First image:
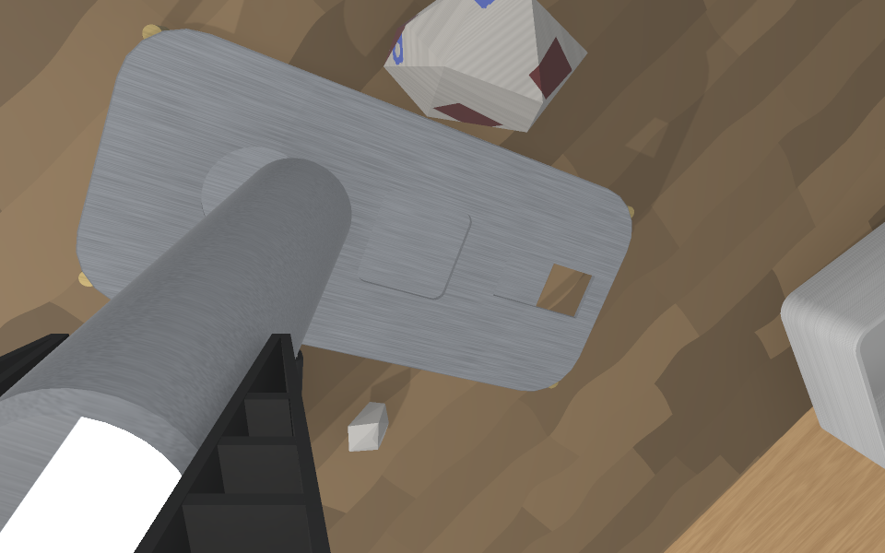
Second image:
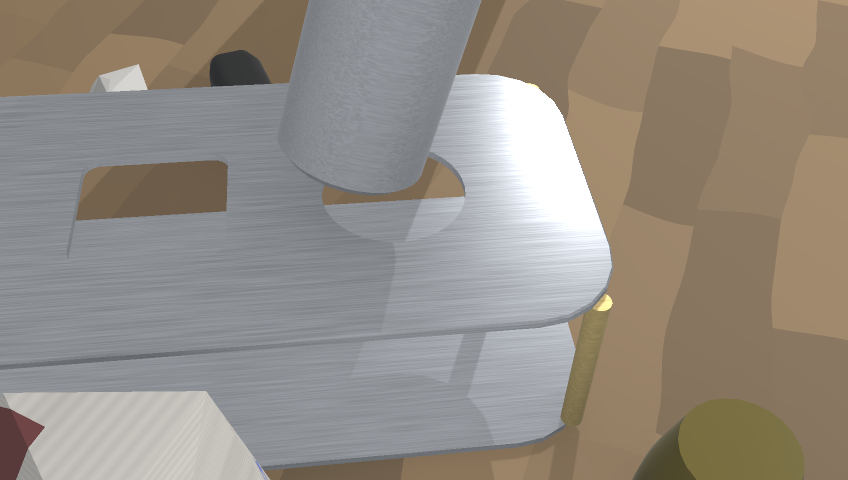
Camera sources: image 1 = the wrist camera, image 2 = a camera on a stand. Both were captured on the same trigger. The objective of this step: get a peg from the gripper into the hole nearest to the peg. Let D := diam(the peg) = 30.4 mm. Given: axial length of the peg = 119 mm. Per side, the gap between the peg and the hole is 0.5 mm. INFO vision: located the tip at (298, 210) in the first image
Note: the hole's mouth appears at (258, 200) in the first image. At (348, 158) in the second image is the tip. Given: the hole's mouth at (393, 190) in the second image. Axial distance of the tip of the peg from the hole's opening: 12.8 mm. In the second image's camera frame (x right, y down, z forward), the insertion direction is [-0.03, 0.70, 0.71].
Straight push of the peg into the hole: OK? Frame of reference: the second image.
Not yet. Swing the peg's rear end 15 degrees left and 10 degrees to the near side, pivoting on its tip. Shift the peg 9.4 mm right and 4.0 mm to the far side. Then guide it straight in.
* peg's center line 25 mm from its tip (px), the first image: (277, 239)
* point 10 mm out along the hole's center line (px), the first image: (260, 208)
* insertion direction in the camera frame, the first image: [-0.32, -0.33, 0.89]
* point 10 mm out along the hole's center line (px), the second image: (393, 155)
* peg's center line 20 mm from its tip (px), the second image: (373, 71)
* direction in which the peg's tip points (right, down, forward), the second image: [-0.29, 0.79, 0.54]
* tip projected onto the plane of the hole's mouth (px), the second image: (350, 203)
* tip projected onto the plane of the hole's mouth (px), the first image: (293, 199)

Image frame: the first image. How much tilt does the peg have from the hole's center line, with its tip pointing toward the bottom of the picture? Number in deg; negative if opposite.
-2
